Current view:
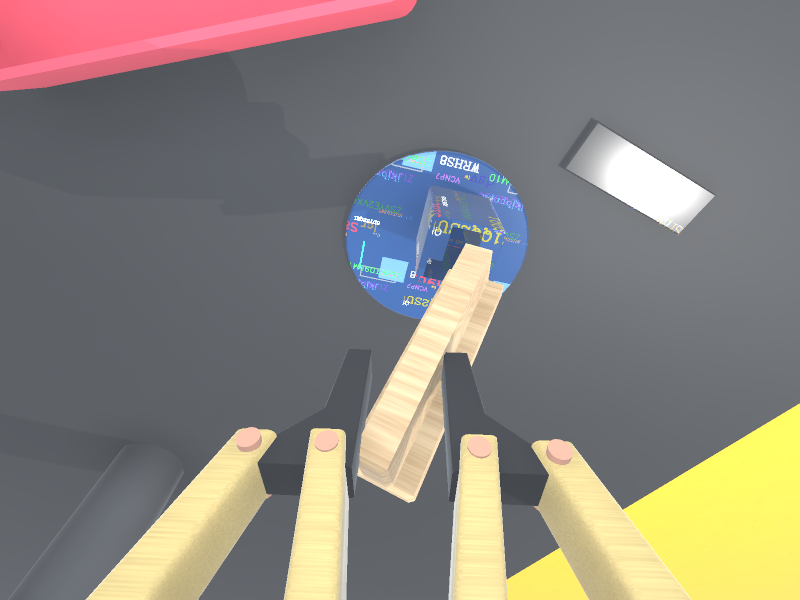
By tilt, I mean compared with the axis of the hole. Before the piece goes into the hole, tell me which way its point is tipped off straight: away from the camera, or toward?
Toward
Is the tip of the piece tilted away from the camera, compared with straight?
No
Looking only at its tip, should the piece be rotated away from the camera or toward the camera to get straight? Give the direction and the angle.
Away from the camera, 13°
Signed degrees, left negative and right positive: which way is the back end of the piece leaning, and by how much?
-29°
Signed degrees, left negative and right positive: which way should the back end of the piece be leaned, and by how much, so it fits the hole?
+29°
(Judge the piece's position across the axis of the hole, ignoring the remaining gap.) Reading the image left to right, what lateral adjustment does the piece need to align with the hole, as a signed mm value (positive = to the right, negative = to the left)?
-5.7 mm
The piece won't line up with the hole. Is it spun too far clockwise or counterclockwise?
It's spun 12° too far counterclockwise.
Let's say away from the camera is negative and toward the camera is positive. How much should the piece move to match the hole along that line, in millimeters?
-2.3 mm
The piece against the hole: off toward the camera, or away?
toward the camera
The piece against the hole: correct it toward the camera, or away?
away
